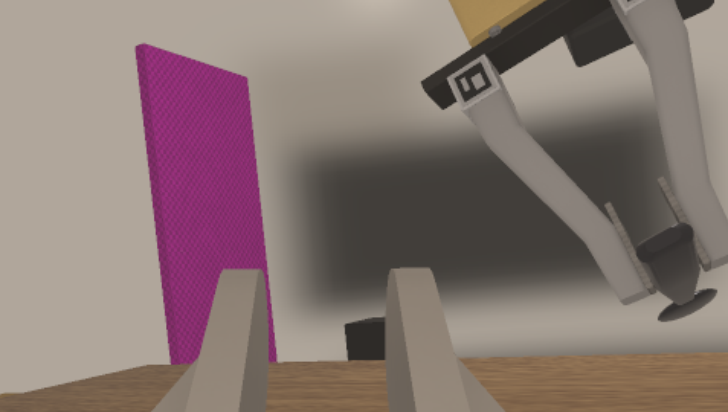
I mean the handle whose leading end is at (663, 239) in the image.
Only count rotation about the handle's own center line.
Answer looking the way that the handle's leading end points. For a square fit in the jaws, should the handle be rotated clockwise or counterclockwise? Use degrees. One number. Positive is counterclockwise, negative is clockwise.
+4.9
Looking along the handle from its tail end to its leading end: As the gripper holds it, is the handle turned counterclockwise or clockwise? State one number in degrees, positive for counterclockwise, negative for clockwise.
-4.9
